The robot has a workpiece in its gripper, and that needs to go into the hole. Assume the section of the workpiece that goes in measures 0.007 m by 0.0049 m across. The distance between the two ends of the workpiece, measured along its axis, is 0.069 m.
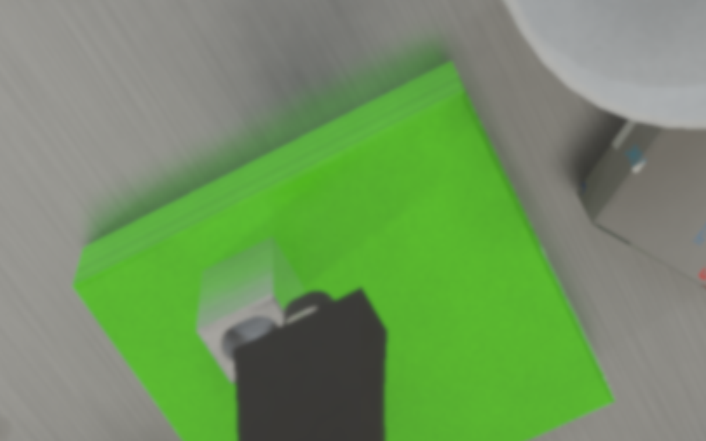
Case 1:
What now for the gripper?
Shift the workpiece 7.5 mm left and 6.1 mm to the far side. Then guide it straight in.
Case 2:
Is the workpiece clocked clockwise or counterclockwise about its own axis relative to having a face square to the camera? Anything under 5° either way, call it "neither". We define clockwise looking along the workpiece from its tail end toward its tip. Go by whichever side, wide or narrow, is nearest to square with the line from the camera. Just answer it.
counterclockwise
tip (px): (309, 309)
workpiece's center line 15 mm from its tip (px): (310, 369)
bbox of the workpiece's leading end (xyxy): [283, 288, 336, 330]
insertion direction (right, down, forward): [-0.07, -0.50, 0.87]
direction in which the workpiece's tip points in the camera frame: [-0.04, -0.49, 0.87]
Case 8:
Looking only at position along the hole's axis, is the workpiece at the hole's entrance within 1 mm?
no
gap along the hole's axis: 2.9 mm
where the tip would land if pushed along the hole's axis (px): (309, 298)
